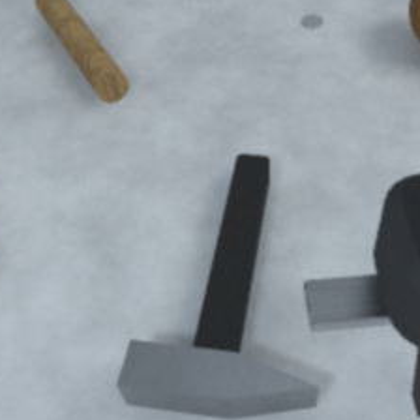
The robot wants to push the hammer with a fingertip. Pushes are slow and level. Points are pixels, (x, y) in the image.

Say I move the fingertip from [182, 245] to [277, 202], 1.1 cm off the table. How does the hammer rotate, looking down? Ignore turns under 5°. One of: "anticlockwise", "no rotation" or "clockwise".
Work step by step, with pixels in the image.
In the image, it goes mostly right.
The center of mass is at [206, 368].
The push's line passes above the center of mass.
Pushing right, above the center of mass, turns it clockwise.
Answer: clockwise
